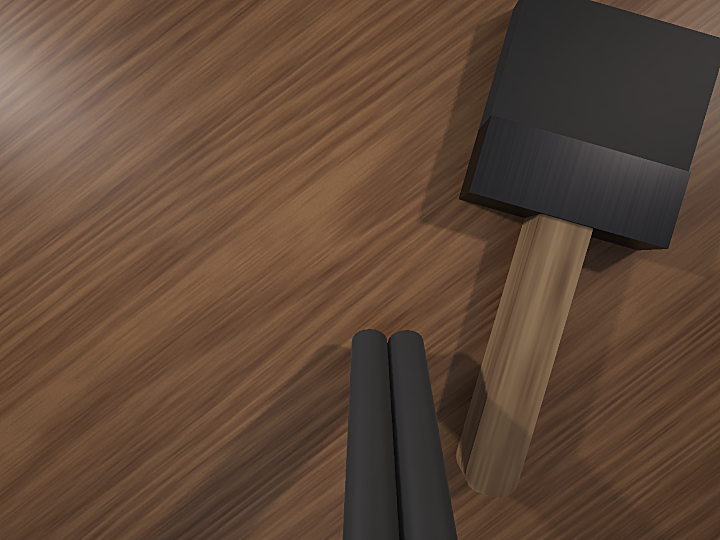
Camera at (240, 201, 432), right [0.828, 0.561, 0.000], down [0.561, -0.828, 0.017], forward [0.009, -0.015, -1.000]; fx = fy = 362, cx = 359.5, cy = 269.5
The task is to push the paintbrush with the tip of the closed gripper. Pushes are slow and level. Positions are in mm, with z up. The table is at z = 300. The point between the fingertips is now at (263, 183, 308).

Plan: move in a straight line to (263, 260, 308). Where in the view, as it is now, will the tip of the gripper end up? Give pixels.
(514, 158)

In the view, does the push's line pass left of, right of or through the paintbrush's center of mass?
Left of it

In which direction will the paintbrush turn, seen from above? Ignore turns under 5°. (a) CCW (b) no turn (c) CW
c
